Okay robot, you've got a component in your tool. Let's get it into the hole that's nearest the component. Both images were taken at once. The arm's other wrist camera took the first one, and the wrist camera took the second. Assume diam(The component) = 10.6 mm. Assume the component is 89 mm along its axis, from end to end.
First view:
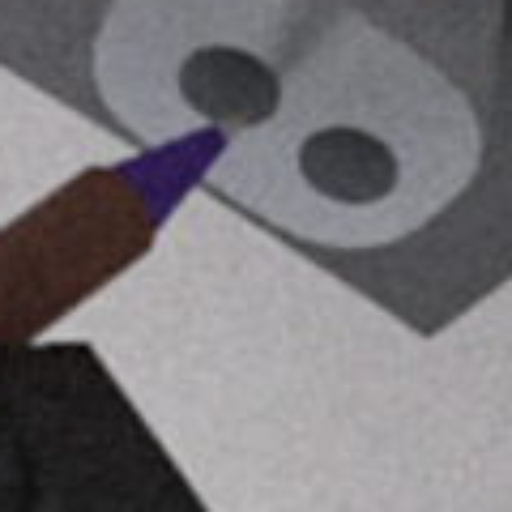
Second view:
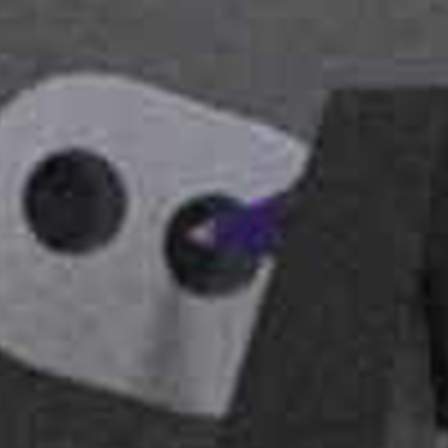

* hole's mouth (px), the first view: (229, 87)
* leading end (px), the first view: (246, 115)
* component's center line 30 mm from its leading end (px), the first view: (47, 261)
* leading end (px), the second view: (193, 235)
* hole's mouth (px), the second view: (214, 246)
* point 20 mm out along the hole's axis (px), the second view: (254, 249)
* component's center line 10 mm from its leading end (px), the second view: (253, 229)
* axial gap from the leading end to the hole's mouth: 1.8 mm
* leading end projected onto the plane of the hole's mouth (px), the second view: (189, 235)
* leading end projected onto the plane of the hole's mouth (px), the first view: (249, 103)

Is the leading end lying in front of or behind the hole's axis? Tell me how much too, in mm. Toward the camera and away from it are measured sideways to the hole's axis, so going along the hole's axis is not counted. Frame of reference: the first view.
behind, 1.3 mm

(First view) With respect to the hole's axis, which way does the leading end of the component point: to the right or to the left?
right

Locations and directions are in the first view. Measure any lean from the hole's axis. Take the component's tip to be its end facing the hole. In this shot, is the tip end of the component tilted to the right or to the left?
It's tilted to the right.

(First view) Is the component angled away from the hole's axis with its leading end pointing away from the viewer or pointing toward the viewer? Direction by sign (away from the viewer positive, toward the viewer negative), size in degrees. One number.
-3.3

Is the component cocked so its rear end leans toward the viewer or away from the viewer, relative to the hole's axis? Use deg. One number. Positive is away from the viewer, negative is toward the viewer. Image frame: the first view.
3.3
